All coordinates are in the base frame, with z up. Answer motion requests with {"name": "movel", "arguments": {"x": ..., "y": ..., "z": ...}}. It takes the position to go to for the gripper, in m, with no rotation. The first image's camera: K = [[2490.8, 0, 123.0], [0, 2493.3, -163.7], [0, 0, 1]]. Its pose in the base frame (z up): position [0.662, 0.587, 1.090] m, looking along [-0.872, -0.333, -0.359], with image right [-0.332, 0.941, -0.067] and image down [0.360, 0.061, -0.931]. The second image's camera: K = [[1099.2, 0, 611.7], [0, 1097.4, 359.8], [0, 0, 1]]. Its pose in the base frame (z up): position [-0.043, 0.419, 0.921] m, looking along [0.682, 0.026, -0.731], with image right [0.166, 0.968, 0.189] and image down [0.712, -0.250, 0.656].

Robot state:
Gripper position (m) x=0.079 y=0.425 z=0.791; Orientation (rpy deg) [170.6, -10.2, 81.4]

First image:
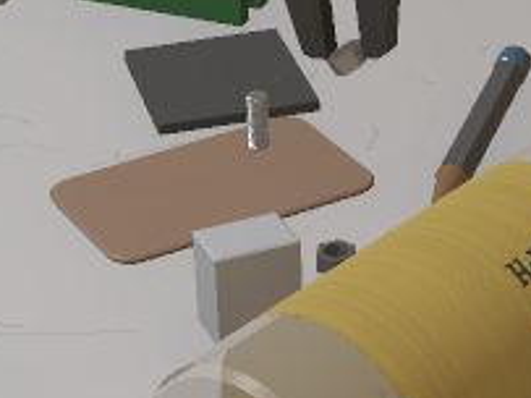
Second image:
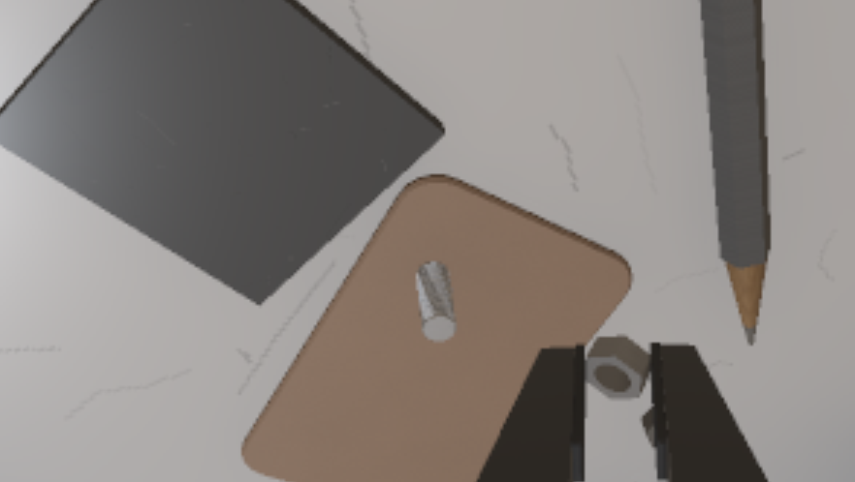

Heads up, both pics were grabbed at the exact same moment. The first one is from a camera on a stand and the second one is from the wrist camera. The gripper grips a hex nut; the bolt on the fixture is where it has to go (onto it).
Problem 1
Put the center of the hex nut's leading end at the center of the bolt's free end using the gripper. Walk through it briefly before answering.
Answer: Now at x=0.079 y=0.425 z=0.791
Move by x=-0.004 y=-0.029 z=-0.014
x: 0.079 - 0.004 = 0.075
y: 0.425 - 0.029 = 0.396
z: 0.791 - 0.014 = 0.777
So: {"name": "movel", "arguments": {"x": 0.075, "y": 0.396, "z": 0.777}}
